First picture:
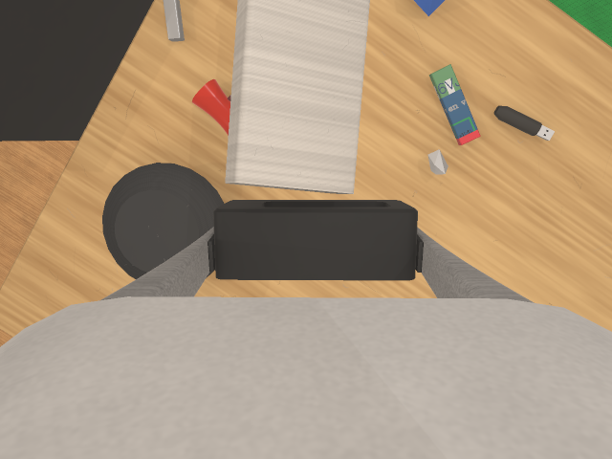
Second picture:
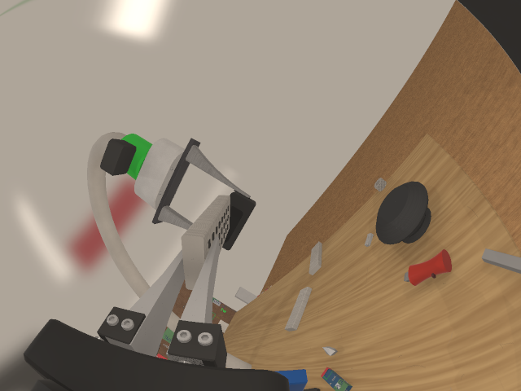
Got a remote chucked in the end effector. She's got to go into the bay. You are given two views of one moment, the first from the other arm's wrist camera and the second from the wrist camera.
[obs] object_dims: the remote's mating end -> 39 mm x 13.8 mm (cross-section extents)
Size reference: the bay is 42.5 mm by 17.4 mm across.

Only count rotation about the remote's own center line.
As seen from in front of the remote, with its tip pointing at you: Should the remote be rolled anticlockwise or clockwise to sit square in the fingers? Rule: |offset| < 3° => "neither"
clockwise
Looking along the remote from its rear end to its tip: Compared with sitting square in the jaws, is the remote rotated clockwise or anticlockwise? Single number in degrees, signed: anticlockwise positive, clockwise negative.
-4
